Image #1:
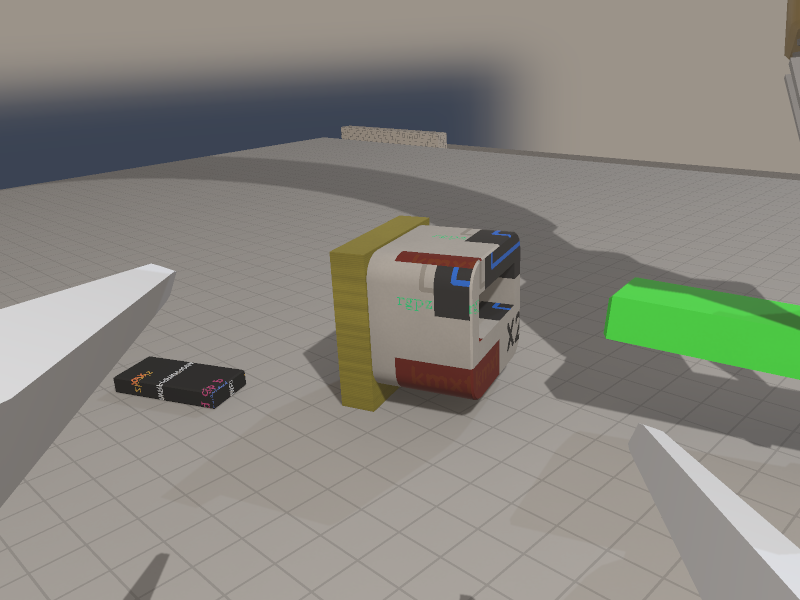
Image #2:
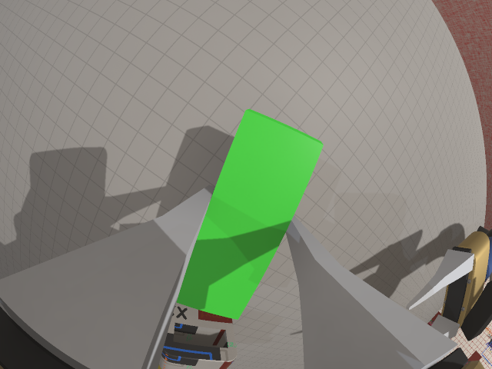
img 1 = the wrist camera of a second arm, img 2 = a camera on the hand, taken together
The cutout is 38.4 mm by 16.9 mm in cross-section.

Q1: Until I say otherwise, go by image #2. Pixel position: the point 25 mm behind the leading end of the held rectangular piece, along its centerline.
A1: [221, 274]

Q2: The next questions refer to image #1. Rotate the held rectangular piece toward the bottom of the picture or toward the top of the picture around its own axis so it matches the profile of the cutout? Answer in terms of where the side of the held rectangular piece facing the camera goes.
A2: down

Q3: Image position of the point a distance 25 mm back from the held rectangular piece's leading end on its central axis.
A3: [697, 320]

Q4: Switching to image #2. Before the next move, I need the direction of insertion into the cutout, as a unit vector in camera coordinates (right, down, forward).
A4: [-0.33, 0.91, 0.23]

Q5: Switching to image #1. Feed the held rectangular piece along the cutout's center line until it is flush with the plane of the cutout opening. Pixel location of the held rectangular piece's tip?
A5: [501, 292]

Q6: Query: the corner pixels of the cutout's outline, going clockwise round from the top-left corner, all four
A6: [478, 295], [514, 262], [514, 304], [479, 342]

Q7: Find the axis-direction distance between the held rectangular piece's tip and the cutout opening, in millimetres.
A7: 40.4

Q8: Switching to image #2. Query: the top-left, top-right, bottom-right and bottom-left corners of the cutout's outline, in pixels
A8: [174, 322], [225, 329], [228, 348], [173, 341]

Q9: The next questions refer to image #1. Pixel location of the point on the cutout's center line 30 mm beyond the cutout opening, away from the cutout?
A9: [583, 310]

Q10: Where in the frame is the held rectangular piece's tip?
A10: [617, 305]

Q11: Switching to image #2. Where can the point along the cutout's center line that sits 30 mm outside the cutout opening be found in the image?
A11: [210, 313]

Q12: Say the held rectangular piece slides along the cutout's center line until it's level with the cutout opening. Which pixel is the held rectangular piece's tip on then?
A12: [195, 337]

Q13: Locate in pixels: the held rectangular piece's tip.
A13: [207, 305]

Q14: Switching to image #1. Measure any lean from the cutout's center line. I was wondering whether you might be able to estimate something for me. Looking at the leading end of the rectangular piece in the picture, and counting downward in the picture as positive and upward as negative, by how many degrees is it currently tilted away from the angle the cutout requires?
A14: -4.6°

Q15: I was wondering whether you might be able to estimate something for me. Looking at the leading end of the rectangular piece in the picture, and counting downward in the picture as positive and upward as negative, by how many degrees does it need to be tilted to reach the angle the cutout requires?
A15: +4.6°

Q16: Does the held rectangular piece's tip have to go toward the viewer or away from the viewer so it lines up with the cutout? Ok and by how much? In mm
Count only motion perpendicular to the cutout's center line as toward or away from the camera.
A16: 3.4 mm toward

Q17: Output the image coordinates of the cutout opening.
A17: [497, 300]

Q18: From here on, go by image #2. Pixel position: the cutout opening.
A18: [200, 336]

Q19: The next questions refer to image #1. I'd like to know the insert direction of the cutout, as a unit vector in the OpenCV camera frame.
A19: [-0.90, -0.11, 0.43]

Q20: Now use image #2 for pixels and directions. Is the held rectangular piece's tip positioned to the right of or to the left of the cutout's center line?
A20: left

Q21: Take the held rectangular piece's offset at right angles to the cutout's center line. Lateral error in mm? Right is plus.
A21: -3.5 mm

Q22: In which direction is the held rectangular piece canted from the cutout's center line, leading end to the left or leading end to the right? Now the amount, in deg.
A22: 1.6° left

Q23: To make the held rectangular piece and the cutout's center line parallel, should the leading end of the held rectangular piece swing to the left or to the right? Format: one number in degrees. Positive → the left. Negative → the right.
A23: -1.6
